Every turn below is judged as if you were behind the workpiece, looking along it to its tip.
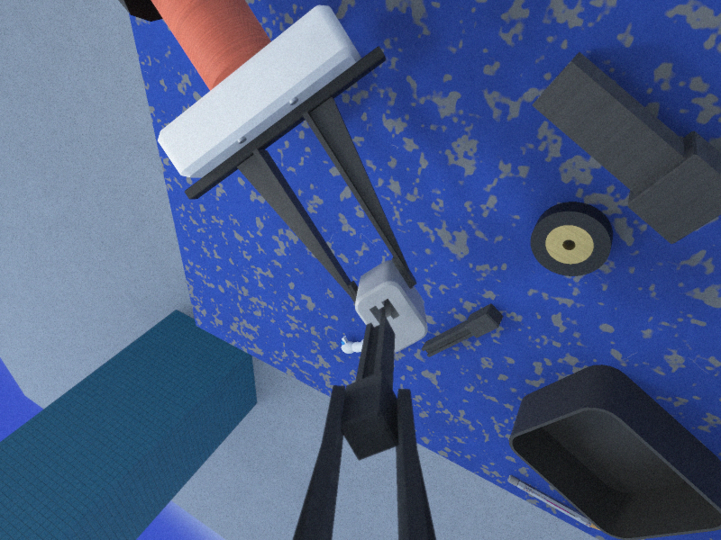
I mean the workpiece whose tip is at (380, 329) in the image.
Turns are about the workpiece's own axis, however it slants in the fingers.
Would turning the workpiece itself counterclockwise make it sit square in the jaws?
No
